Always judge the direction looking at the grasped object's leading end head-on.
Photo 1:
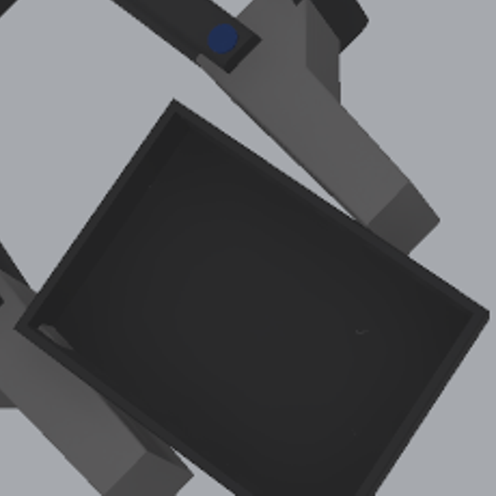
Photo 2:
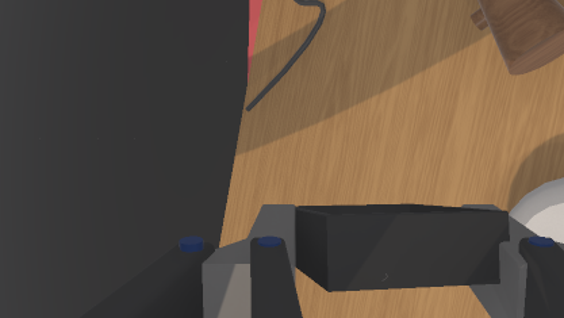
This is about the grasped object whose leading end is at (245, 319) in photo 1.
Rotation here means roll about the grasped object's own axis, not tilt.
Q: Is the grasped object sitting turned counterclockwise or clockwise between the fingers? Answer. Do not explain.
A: counterclockwise
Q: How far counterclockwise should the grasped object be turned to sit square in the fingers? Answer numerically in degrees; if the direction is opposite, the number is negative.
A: -10
